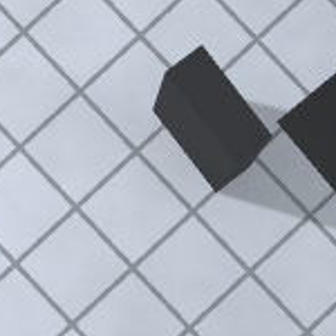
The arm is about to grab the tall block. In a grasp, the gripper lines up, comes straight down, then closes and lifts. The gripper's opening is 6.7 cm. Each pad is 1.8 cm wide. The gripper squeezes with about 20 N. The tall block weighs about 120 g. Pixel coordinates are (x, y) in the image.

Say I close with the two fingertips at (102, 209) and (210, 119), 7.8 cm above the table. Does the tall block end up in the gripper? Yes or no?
No
